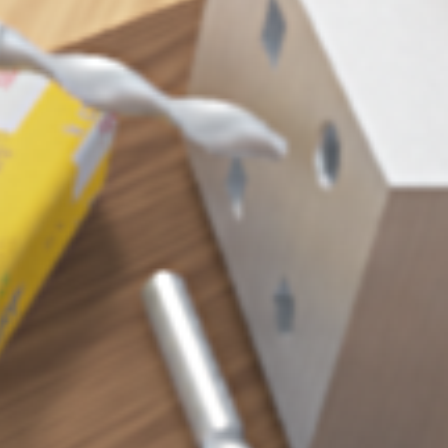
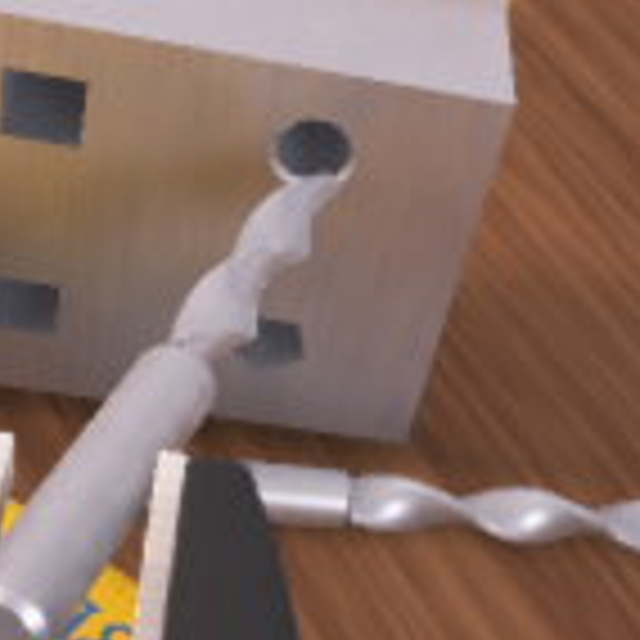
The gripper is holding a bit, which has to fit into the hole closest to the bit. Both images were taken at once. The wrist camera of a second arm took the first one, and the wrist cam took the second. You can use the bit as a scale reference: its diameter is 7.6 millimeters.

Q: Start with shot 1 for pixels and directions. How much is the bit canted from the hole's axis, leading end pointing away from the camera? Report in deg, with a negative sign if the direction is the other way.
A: -5

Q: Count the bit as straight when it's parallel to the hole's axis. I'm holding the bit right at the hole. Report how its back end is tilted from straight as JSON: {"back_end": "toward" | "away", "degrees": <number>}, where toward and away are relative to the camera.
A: {"back_end": "away", "degrees": 5}

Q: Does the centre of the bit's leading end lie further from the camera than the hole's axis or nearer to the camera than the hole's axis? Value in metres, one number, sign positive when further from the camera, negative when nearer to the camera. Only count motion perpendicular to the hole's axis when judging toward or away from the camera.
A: -0.0005

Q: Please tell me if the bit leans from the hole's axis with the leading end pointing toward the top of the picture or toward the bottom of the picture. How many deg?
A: 20° down

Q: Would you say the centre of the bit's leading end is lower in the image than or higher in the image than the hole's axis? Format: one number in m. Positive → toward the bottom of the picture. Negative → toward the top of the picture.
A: -0.0006
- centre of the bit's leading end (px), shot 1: [279, 150]
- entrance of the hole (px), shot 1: [327, 154]
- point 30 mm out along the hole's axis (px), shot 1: [133, 155]
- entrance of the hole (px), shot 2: [313, 154]
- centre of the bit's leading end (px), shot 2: [312, 190]
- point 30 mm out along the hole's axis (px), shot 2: [302, 330]
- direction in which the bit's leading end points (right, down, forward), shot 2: [0.21, -0.39, 0.90]
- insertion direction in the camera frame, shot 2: [-0.01, -0.64, 0.77]
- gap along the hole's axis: 0.0076 m
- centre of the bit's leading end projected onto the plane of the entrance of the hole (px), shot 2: [314, 149]
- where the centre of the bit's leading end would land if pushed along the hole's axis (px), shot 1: [328, 150]
